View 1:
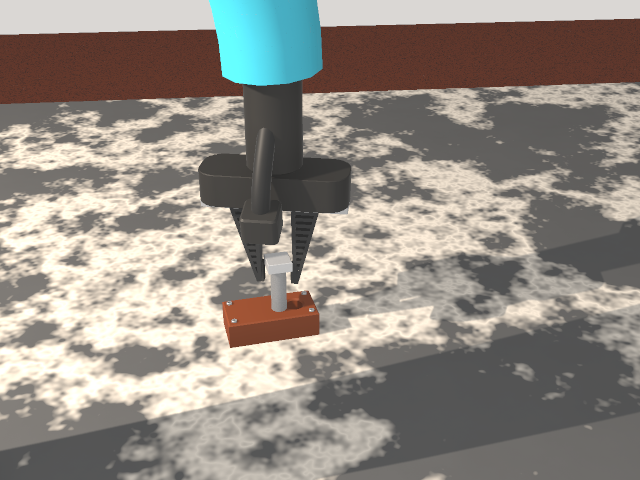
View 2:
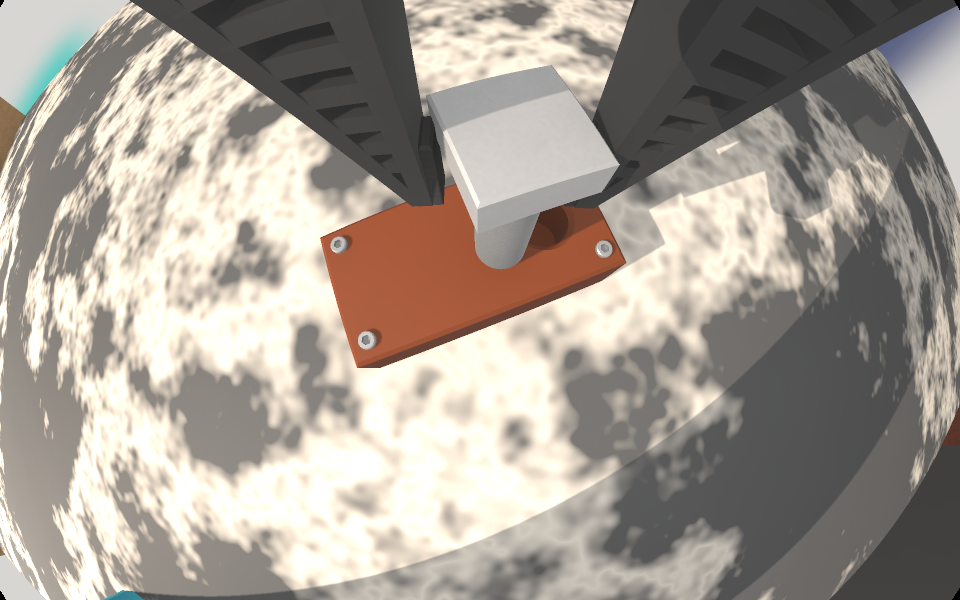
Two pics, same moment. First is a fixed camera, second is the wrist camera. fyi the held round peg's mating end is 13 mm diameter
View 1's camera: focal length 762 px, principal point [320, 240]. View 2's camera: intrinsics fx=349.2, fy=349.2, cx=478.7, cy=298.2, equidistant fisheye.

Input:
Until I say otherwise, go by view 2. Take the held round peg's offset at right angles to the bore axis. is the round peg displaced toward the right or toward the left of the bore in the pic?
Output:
toward the left
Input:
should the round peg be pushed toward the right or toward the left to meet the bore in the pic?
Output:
toward the right
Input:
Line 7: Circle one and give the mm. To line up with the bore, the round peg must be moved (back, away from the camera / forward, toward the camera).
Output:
Back, away from the camera, 11 mm
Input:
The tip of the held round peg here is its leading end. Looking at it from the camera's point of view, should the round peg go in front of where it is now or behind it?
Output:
behind
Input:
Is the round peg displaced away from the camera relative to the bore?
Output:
No
